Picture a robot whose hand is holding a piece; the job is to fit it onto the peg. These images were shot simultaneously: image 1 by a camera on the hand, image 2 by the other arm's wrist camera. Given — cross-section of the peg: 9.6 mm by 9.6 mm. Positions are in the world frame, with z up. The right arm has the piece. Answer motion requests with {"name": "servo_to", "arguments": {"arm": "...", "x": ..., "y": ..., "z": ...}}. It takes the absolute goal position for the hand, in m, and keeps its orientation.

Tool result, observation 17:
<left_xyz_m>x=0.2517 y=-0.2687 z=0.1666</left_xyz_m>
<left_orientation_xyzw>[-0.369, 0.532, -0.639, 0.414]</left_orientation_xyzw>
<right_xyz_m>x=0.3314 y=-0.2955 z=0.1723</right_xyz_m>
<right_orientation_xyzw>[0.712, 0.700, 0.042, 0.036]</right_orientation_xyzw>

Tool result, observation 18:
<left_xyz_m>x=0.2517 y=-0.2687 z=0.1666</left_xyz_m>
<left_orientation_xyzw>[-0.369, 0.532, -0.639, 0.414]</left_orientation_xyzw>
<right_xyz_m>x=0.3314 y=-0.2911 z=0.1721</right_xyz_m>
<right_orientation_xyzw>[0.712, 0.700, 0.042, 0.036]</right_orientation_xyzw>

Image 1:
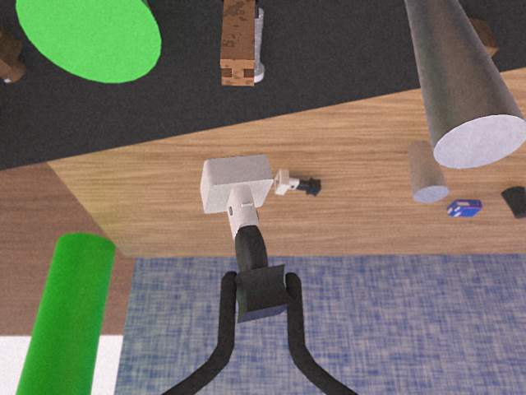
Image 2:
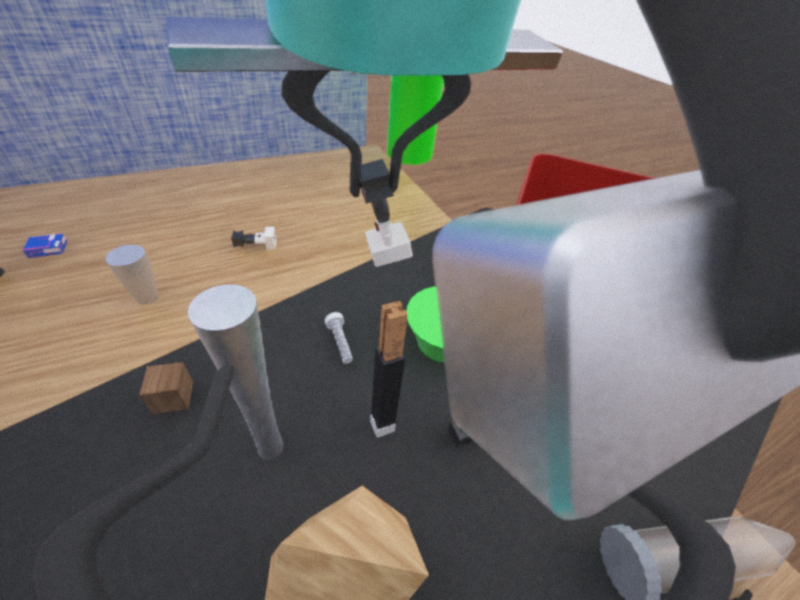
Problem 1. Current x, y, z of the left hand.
x=0.2517 y=-0.2687 z=0.1666
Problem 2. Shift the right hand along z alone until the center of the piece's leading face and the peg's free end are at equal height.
{"name": "servo_to", "arguments": {"arm": "right", "x": 0.3314, "y": -0.2911, "z": 0.1467}}
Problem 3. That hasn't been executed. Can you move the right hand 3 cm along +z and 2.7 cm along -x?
{"name": "servo_to", "arguments": {"arm": "right", "x": 0.3044, "y": -0.2911, "z": 0.2021}}
